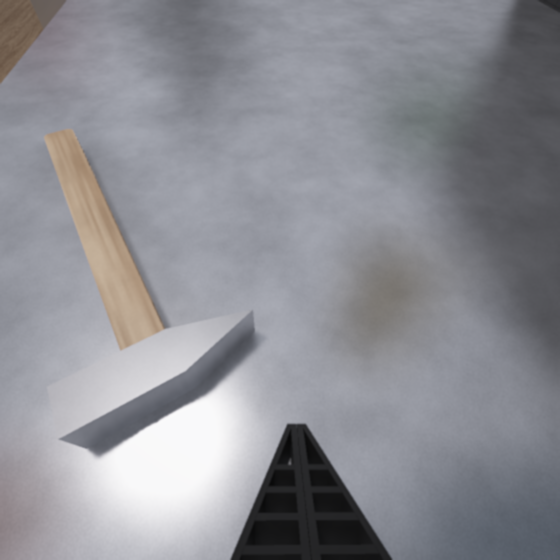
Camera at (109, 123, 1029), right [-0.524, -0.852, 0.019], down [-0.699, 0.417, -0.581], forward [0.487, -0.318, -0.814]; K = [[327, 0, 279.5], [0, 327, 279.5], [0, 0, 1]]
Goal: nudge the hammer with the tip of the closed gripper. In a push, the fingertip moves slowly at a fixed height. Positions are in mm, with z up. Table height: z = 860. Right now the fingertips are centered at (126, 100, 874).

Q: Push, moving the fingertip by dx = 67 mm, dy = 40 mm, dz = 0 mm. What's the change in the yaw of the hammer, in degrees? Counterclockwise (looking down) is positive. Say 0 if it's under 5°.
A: 0
